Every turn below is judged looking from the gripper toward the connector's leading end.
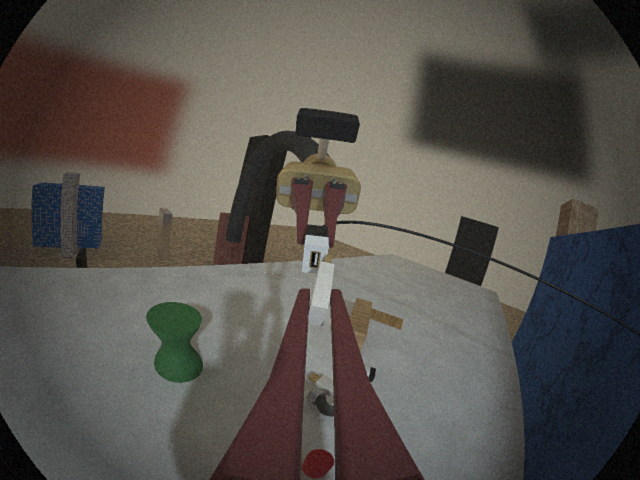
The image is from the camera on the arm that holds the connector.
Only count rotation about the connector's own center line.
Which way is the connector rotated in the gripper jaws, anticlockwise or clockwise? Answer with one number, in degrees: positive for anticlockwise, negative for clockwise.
-9.0
